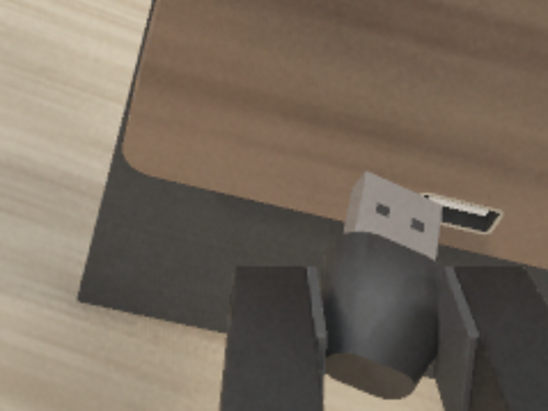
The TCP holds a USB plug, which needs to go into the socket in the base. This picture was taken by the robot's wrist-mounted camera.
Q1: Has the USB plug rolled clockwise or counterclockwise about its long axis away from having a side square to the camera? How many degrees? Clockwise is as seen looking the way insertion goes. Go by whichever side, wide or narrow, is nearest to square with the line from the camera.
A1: clockwise, 22.6°
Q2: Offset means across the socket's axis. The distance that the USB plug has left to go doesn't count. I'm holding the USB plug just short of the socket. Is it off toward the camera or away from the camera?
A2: It's off toward the camera.
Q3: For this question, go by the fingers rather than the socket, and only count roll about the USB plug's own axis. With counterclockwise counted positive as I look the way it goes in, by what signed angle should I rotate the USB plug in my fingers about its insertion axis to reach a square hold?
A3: 22.0°
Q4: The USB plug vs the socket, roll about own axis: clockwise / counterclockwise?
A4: clockwise
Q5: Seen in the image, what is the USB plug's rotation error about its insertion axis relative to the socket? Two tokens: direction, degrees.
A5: clockwise 7.7
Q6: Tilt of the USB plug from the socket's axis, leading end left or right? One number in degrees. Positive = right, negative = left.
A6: 6.9
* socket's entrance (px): [455, 213]
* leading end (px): [397, 195]
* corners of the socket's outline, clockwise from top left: [423, 194], [500, 212], [486, 232], [411, 214]
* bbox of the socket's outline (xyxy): [411, 194, 500, 232]
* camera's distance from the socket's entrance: 17.6 cm
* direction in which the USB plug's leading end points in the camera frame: [0.21, -0.76, 0.62]
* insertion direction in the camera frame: [0.09, -0.78, 0.62]
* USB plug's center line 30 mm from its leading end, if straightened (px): [398, 381]
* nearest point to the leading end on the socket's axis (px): [458, 267]
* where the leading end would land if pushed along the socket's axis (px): [396, 141]
